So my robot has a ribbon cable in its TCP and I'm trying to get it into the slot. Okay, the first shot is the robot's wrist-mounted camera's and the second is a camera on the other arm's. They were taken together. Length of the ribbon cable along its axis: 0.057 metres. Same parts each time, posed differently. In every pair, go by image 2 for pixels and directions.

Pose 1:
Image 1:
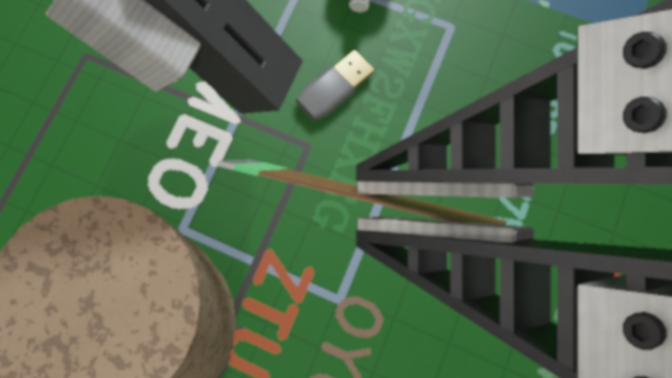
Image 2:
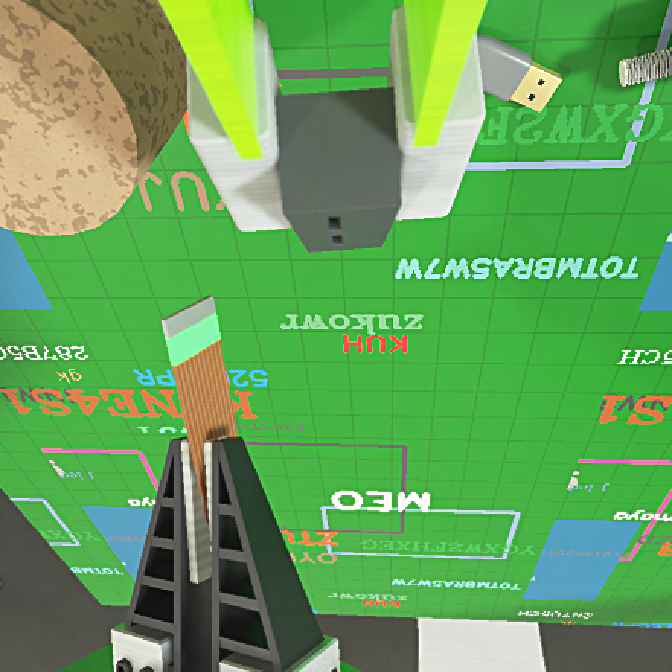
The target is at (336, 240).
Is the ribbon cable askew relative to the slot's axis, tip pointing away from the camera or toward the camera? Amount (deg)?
toward, 22°
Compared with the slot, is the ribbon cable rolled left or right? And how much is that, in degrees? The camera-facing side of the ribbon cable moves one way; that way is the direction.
left, 32°
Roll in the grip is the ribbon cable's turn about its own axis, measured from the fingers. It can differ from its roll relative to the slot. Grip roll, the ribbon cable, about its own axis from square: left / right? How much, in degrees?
left, 2°
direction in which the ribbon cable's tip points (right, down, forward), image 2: [-0.08, -0.90, -0.42]

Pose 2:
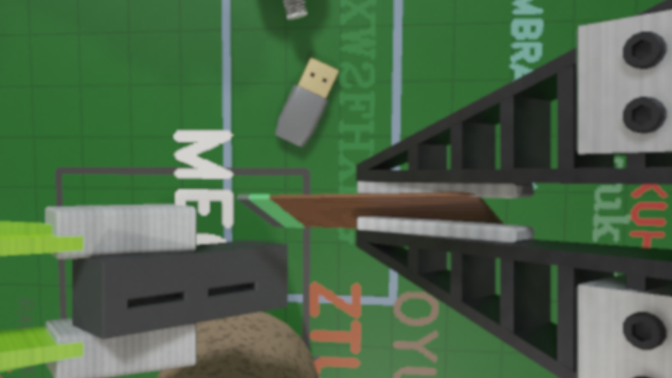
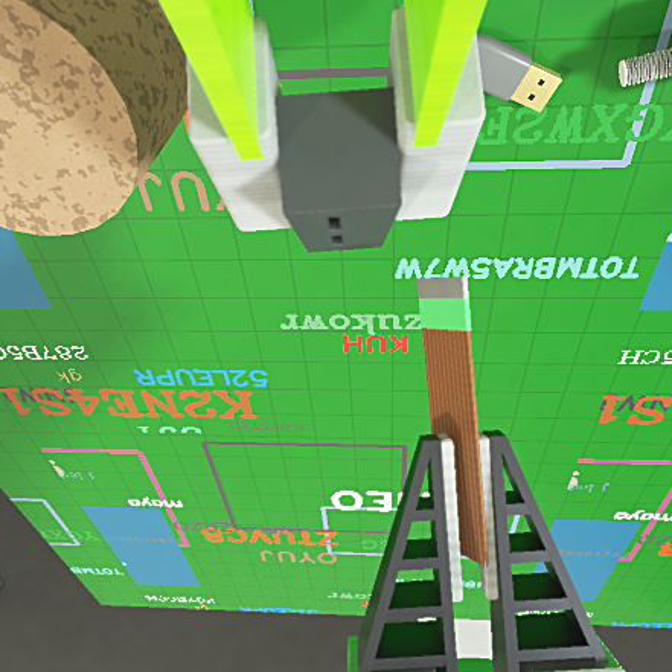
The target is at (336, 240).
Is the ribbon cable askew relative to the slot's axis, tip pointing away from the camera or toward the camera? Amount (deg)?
toward, 5°
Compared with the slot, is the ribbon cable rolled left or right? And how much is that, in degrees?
right, 30°
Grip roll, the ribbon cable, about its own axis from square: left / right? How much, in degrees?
right, 30°
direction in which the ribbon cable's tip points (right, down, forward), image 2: [-0.11, -0.99, -0.13]

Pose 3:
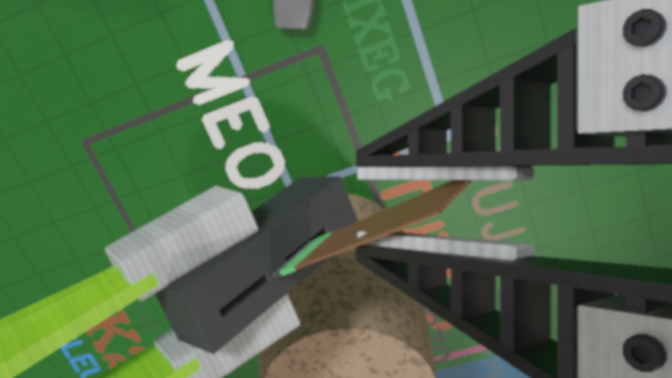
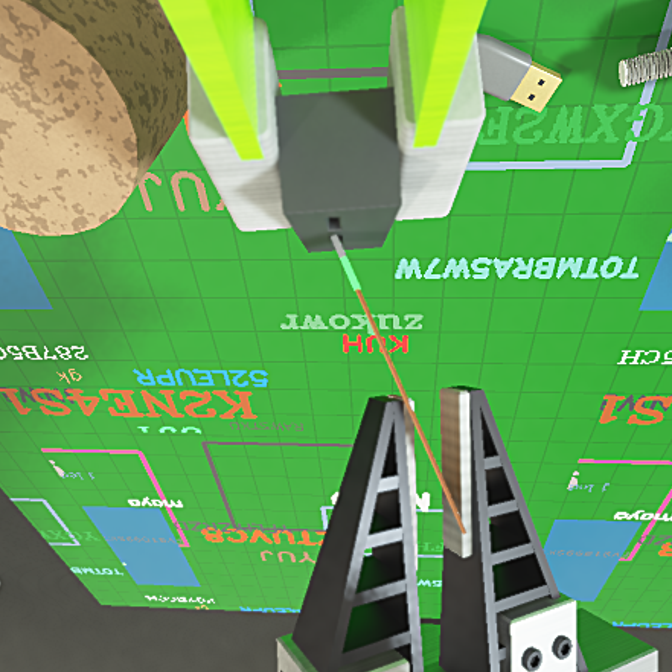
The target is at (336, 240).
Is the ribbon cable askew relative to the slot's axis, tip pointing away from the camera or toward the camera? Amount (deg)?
0°
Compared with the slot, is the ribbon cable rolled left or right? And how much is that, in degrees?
left, 2°
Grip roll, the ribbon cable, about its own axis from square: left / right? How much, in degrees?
left, 32°
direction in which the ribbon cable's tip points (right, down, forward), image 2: [-0.41, -0.91, -0.04]

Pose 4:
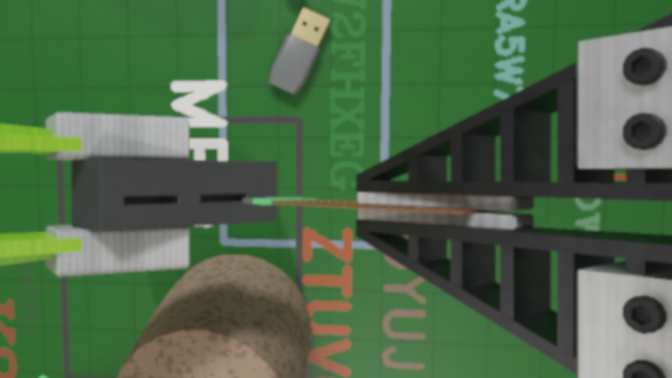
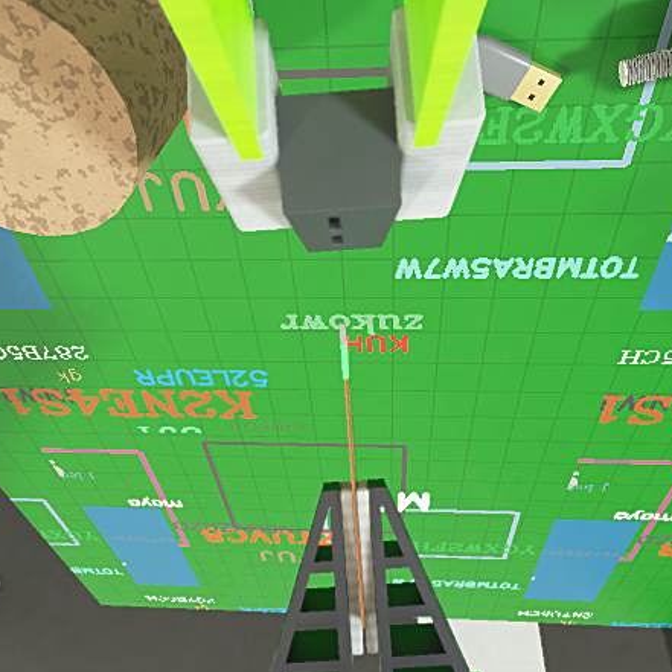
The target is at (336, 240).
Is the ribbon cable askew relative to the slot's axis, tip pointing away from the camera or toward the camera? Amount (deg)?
0°
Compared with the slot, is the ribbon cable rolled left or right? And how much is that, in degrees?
0°
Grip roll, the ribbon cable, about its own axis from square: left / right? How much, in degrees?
0°
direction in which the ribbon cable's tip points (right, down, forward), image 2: [-0.07, -1.00, -0.04]

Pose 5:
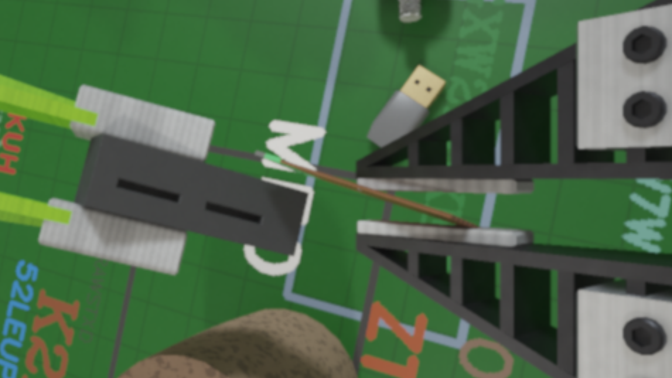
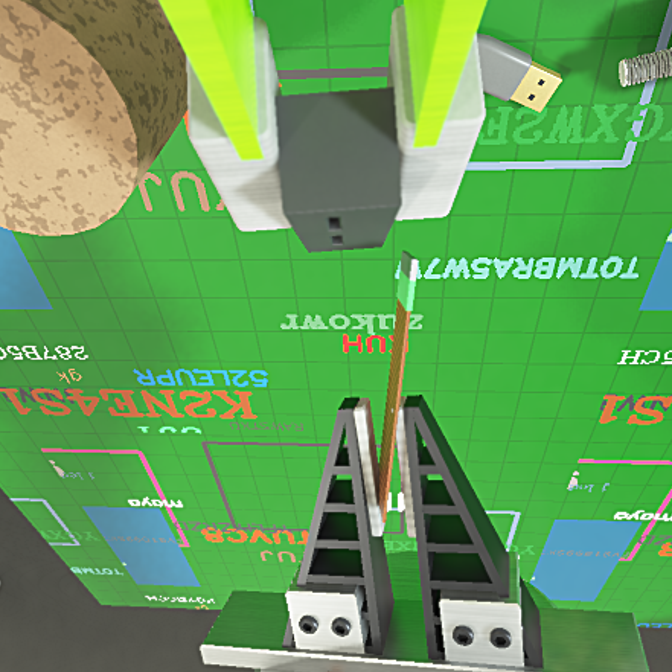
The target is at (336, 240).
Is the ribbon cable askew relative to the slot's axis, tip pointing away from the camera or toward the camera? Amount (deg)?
toward, 12°
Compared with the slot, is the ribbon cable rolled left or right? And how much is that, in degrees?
right, 4°
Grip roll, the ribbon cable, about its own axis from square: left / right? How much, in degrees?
right, 17°
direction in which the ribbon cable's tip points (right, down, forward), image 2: [0.09, -0.96, -0.26]
